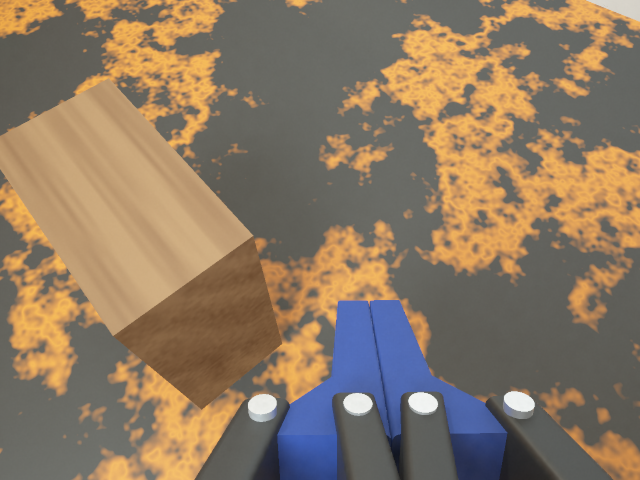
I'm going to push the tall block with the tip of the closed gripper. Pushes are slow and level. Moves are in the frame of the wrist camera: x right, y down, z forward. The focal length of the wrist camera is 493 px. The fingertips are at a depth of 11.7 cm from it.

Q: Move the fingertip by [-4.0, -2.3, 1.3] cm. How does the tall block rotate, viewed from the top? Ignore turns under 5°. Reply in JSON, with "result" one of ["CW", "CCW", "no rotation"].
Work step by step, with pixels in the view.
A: The push goes from [368, 334] to [209, 238].
In the view, it goes mostly left.
The center of mass is at [160, 262]. Projected to the push's height, it's at [142, 235].
The push's line passes above the center of mass.
Pushing left, above the center of mass, turns it counterclockwise.
Answer: {"result": "CCW"}

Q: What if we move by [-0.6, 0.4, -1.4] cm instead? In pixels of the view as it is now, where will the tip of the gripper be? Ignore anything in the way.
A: [347, 367]

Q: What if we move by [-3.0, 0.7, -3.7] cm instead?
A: [201, 424]
